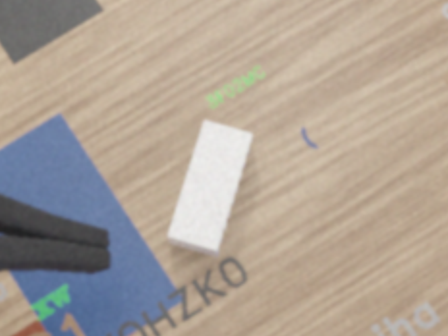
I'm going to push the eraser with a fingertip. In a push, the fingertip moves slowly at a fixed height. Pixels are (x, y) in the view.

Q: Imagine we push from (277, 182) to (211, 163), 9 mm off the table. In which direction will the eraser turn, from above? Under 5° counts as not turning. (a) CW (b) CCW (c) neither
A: b
